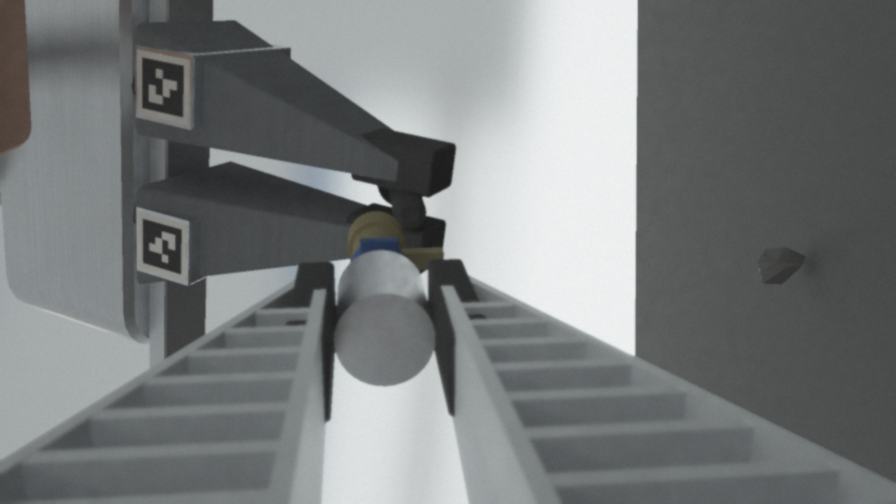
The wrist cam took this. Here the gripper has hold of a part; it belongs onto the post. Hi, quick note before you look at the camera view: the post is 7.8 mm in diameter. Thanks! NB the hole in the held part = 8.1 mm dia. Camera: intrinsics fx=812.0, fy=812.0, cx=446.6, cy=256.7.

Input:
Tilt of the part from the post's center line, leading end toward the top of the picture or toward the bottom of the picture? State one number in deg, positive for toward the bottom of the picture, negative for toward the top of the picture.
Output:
0
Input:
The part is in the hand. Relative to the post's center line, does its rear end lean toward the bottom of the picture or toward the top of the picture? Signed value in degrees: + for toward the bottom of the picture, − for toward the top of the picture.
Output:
0
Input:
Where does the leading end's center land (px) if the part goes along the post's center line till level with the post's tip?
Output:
(375, 225)
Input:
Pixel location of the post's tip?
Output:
(410, 214)
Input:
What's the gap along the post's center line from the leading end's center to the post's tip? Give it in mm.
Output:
Unclear from nearly end-on: about 2 to 21 mm. A look from the side would help.
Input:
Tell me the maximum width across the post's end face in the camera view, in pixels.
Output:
19
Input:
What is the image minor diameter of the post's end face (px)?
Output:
18
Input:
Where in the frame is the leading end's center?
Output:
(376, 237)
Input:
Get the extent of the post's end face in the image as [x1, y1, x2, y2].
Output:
[401, 205, 419, 223]
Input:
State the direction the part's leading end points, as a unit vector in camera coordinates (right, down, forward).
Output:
[-0.11, -0.30, 0.95]
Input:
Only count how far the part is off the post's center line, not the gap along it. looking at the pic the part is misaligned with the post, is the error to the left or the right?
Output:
to the left
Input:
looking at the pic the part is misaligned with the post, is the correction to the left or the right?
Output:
to the right
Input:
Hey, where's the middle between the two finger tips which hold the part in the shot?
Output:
(381, 293)
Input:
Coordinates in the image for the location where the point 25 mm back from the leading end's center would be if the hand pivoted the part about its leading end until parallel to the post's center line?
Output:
(379, 274)
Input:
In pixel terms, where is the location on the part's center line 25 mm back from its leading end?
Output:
(379, 274)
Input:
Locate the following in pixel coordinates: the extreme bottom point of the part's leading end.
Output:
(376, 264)
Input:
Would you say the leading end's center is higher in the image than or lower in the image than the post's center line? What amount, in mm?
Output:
2.5 mm lower
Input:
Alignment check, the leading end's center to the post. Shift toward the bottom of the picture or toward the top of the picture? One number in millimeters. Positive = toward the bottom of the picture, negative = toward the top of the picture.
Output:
-2.5
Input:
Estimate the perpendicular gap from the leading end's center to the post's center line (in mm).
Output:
8.4
